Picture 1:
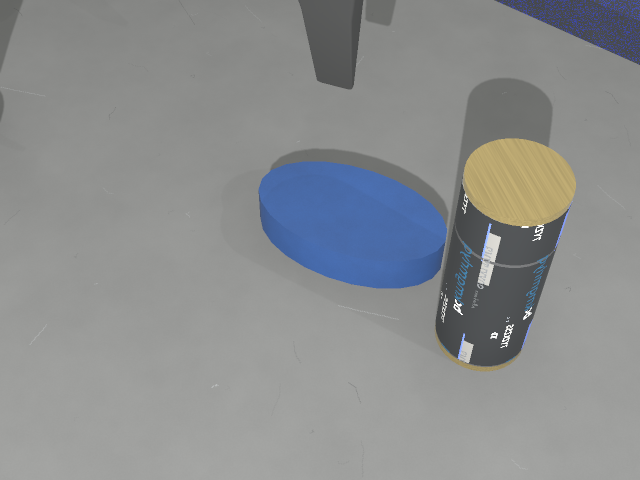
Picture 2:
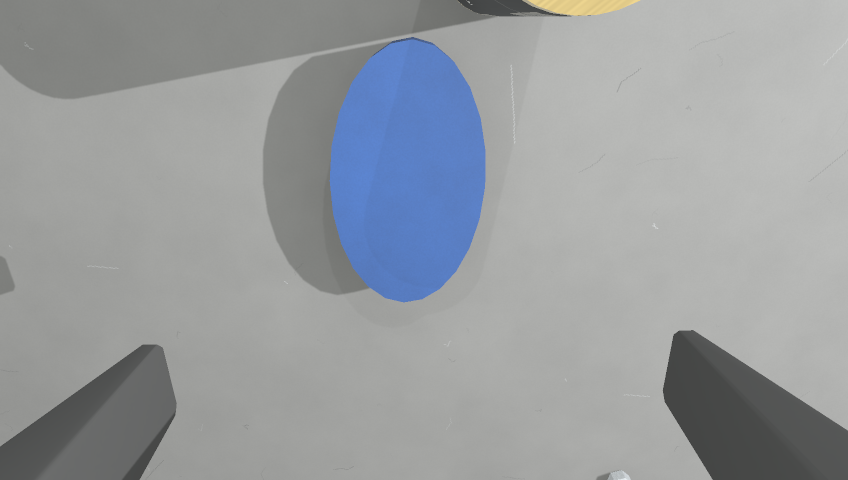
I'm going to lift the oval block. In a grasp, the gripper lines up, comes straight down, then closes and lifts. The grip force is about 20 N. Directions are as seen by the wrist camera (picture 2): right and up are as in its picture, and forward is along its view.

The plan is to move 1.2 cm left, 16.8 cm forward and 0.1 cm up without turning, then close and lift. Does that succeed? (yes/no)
no

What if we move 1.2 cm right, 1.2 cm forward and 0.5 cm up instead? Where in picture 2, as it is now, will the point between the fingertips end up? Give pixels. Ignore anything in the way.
(477, 332)

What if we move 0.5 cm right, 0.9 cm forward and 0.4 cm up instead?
(442, 338)

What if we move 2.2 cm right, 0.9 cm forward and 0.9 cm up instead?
(522, 318)

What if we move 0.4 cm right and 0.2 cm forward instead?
(439, 367)

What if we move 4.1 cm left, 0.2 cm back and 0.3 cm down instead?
(208, 388)

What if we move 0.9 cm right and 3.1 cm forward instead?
(455, 340)

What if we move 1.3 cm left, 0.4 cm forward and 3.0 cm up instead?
(357, 218)
